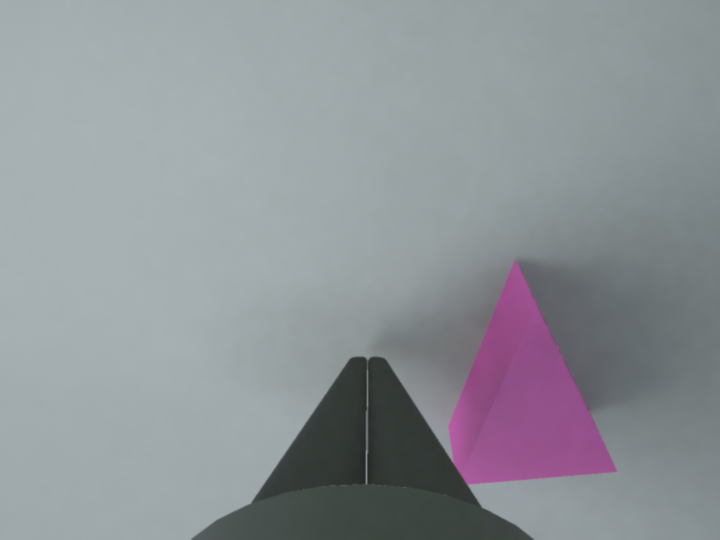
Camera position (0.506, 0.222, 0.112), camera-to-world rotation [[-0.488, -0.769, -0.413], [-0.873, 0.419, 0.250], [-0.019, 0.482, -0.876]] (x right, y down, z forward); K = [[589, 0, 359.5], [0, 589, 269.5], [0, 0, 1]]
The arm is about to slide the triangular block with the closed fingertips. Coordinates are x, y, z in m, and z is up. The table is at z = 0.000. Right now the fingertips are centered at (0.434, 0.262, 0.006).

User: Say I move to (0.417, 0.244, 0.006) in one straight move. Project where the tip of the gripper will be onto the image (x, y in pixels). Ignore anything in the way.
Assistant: (472, 386)

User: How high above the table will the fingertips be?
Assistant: 0.006 m

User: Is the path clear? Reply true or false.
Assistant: false

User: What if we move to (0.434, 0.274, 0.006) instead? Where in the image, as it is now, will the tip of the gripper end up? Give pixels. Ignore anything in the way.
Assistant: (321, 382)

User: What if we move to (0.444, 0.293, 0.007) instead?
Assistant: (226, 386)

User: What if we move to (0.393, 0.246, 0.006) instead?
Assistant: (503, 455)
